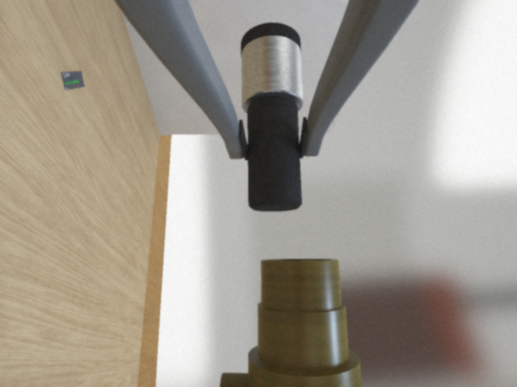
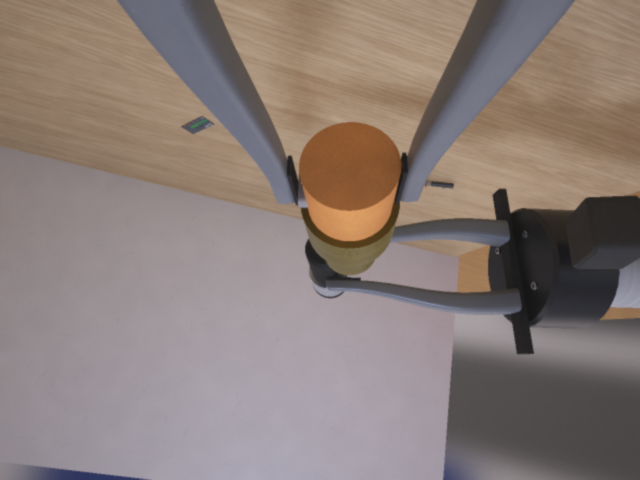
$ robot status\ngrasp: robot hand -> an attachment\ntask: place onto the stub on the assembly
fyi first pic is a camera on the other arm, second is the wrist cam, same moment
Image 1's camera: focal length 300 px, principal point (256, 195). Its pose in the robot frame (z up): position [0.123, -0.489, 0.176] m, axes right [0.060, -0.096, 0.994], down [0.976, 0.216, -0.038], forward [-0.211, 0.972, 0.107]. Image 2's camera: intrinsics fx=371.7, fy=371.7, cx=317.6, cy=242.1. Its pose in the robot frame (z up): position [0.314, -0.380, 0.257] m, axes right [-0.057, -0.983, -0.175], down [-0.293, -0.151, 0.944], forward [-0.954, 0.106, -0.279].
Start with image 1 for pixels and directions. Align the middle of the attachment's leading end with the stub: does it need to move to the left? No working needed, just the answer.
Yes
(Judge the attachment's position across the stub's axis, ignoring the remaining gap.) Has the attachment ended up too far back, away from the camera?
No
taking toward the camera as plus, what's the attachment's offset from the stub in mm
+15 mm
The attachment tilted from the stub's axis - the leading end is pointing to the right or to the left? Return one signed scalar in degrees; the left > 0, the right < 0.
0
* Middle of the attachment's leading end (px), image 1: (298, 259)
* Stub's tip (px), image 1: (275, 208)
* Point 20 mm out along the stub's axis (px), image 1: (276, 255)
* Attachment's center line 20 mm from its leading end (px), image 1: (300, 316)
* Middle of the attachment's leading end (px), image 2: (349, 249)
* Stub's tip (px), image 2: (324, 247)
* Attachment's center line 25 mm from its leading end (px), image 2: (349, 232)
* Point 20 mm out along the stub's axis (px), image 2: (321, 236)
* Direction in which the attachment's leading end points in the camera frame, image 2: [0.08, 0.34, 0.94]
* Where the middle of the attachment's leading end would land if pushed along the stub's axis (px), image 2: (349, 261)
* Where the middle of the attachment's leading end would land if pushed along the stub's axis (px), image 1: (296, 202)
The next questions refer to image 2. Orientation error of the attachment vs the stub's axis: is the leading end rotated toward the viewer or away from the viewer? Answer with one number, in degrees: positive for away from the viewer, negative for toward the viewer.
0
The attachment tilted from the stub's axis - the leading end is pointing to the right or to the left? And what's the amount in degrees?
0°
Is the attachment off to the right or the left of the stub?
It's off to the right.
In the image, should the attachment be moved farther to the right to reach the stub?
No
